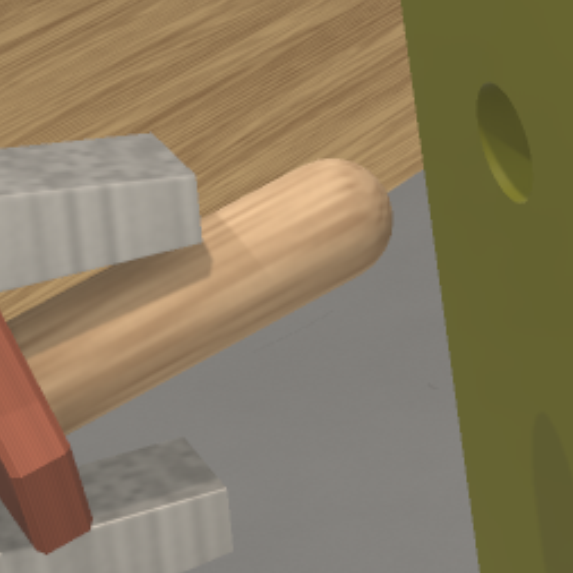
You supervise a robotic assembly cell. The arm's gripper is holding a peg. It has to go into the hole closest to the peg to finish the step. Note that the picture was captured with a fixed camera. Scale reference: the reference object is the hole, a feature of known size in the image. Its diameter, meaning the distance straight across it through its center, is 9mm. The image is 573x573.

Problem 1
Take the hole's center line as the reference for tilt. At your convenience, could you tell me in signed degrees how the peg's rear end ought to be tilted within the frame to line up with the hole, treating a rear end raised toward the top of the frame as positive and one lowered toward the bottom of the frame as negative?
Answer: +10.6°

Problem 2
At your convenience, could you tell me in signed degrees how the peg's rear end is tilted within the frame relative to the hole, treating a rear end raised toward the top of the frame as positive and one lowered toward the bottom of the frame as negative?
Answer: -10.6°

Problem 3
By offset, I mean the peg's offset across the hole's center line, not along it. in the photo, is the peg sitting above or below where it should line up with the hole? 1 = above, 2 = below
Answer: 2

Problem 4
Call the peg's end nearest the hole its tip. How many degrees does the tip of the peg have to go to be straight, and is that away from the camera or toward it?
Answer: 4.8°, away from the camera

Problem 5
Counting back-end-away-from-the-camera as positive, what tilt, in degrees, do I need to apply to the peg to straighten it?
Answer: -4.8 degrees

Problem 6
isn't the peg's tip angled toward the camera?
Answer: yes
